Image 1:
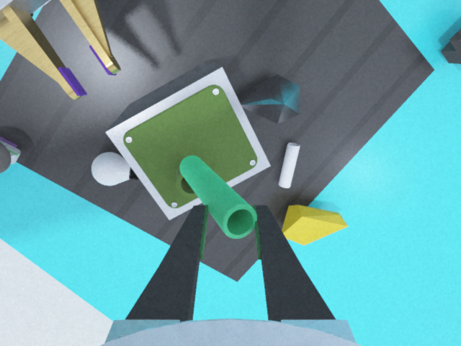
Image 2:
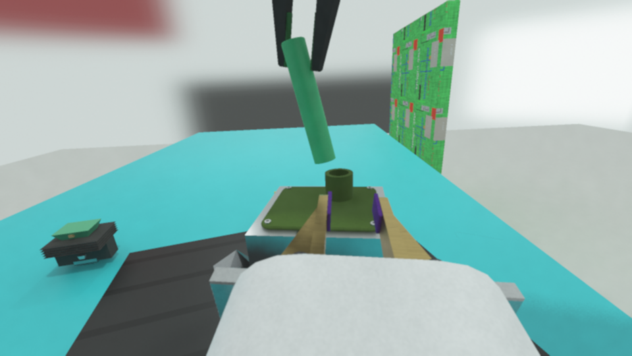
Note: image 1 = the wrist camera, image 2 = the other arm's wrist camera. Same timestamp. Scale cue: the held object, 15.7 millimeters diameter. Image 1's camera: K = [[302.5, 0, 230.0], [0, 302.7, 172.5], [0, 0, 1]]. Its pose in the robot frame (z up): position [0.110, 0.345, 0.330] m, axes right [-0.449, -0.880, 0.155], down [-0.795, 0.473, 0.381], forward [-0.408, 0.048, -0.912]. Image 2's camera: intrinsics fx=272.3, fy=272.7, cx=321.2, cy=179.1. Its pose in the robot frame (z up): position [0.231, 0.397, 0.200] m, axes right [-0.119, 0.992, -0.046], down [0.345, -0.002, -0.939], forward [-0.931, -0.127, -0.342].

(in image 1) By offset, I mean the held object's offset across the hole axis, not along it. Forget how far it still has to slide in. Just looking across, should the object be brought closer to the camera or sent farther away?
farther away

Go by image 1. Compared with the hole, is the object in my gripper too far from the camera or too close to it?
It's too close to the camera.

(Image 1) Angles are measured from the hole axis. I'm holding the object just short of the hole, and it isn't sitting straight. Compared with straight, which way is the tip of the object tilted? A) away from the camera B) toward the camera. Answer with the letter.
A
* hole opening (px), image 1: x=191, y=183
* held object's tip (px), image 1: x=191, y=167
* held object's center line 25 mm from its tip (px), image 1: x=202, y=179
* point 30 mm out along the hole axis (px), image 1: x=193, y=203
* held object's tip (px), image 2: x=325, y=160
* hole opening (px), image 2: x=338, y=172
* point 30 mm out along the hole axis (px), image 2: x=337, y=134
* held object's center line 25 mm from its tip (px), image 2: x=315, y=126
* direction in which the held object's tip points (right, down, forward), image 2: [0.26, 0.93, 0.27]
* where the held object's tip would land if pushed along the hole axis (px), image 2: x=325, y=179
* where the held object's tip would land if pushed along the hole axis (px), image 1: x=190, y=159

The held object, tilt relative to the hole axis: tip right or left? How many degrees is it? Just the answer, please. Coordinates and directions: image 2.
12 degrees right
